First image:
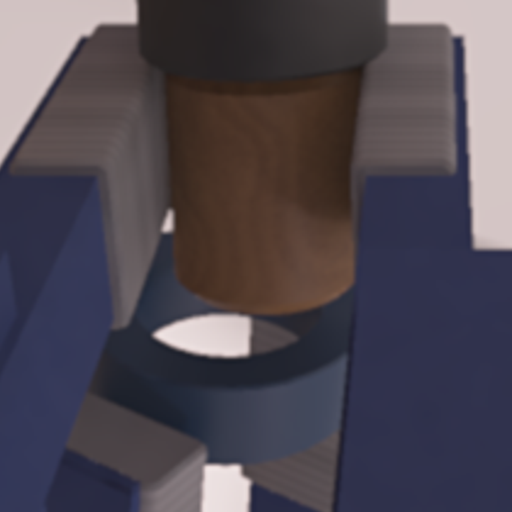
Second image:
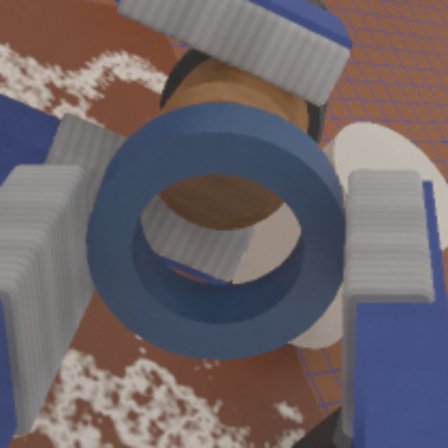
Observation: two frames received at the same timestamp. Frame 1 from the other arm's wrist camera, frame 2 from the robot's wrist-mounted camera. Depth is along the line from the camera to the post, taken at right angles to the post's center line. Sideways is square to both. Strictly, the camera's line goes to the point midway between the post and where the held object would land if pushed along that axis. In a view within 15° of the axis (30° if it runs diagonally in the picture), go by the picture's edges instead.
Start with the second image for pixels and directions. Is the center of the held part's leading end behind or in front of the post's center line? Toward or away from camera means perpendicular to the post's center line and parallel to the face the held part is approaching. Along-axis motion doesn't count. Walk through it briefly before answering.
The second image: leading end at (222, 215), post at (221, 161)
The first image: leading end at (229, 297), post at (272, 279)
Let g be the gap along the axis, d the offset away from the second image's camera, and s the offset to the right in the second image
s ≈ 3.0 mm
In the second image it looks 6.6 mm out along the axis: 0.3 g + 0.95 d - 0.03 s = 6.6
In the first image it looks 1.8 mm out along the axis: 0.91 g - 0.09 d - 0.41 s = 1.8
Solving: g = 3.9 mm, d = 5.8 mm
Answer: Behind

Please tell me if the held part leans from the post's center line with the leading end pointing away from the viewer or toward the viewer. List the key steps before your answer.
If it were straight, the held part would be seen about 20° from end-on
It's seen about 28° from end-on
Its tail end leans 28 - 20 = 8° away from the viewer, so its leading end points toward the viewer
Answer: Toward

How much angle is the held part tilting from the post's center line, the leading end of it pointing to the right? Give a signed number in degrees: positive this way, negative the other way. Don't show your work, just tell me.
-7

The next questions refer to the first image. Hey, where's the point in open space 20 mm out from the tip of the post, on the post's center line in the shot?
(278, 438)

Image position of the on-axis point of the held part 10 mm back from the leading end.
(224, 369)

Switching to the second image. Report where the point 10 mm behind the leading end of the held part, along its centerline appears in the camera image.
(218, 251)

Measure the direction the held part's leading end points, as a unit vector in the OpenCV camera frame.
[-0.08, -0.41, 0.91]

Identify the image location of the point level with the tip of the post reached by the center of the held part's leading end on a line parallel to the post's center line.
(225, 206)

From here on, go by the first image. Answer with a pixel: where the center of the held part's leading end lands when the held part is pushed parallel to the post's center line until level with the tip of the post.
(228, 266)
